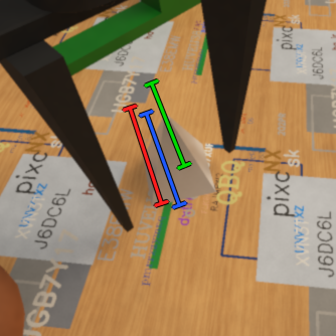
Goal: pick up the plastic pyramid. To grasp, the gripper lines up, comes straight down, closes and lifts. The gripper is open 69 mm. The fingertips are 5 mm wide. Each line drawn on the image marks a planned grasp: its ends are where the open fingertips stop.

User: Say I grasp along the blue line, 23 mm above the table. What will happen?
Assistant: It's held firmly, and lifts cleanly.
